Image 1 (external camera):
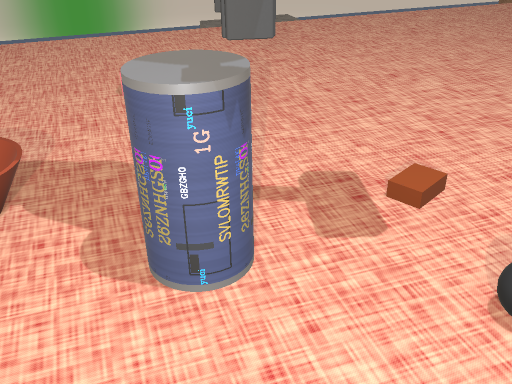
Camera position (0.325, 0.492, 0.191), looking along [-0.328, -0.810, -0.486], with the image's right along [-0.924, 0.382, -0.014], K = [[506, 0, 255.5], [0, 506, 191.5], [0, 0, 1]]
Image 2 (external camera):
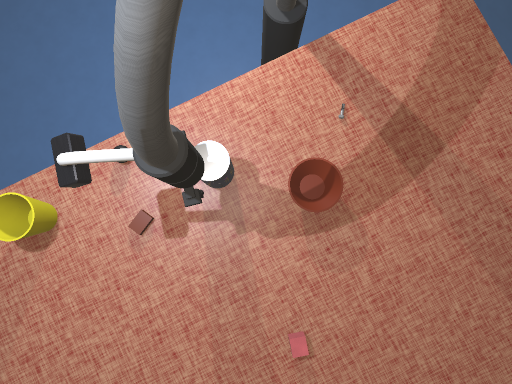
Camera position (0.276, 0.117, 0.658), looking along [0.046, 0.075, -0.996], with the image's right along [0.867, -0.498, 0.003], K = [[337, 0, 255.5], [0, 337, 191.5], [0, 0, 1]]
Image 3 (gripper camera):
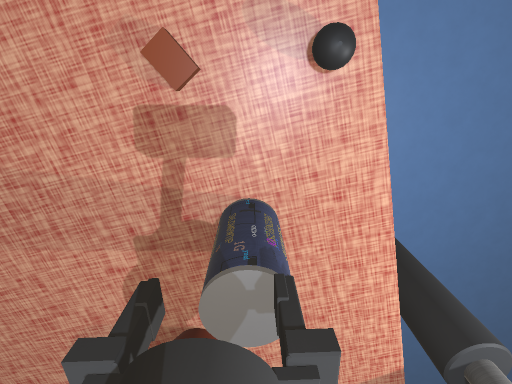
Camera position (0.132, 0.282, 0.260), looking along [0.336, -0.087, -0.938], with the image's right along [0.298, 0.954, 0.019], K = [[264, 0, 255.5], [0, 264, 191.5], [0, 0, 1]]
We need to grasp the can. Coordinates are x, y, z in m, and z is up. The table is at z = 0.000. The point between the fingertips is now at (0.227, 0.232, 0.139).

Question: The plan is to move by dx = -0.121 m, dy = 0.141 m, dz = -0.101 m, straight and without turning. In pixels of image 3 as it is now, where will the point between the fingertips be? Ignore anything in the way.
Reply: (359, 19)

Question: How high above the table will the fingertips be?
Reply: 0.038 m

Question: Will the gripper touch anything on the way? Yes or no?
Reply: No
